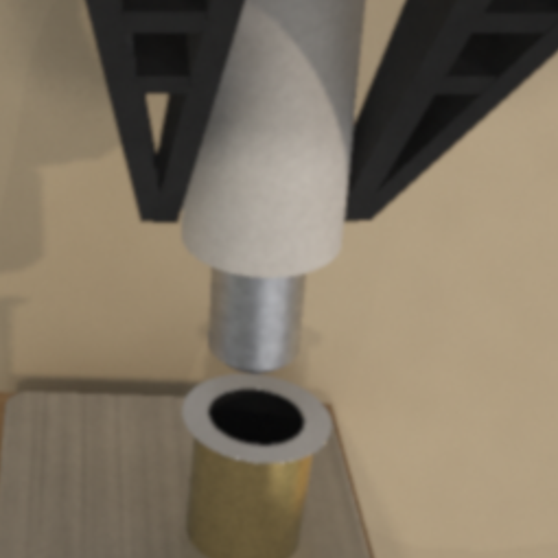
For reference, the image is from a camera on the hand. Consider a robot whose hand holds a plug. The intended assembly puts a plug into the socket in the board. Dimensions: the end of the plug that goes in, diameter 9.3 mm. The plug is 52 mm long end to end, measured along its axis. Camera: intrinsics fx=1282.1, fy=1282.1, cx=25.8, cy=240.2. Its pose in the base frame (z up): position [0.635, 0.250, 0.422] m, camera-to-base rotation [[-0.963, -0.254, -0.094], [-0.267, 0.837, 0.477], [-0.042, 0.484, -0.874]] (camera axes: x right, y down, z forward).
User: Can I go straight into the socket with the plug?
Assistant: No. Swing the plug's tail end 2° to the right, pivoting on its leading end. Shift the plug 1 mm to the right and 5 mm toward the viewer. Then guide it straight in.
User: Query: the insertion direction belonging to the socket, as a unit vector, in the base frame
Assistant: [-0.26, 0.97, 0.00]
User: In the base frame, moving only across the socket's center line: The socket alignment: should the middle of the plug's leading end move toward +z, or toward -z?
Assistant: +z
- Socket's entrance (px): (256, 416)
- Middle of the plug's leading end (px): (252, 355)
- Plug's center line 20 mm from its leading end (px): (264, 182)
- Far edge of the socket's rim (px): (259, 389)
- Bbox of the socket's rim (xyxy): [208, 388, 304, 446]
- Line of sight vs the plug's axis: 56°
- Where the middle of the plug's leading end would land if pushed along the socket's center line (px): (249, 387)
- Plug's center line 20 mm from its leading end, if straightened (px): (273, 182)
